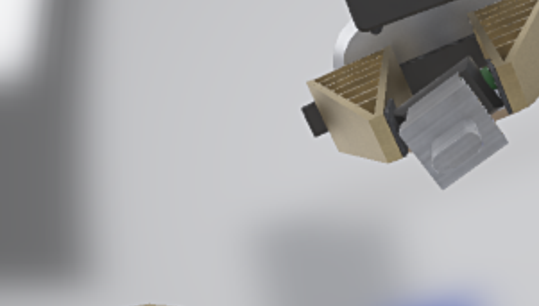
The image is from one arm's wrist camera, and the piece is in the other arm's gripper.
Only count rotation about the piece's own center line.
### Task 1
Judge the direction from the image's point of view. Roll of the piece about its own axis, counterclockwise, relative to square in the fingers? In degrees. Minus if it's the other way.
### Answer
14
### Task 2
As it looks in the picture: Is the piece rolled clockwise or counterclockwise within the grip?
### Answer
Counterclockwise
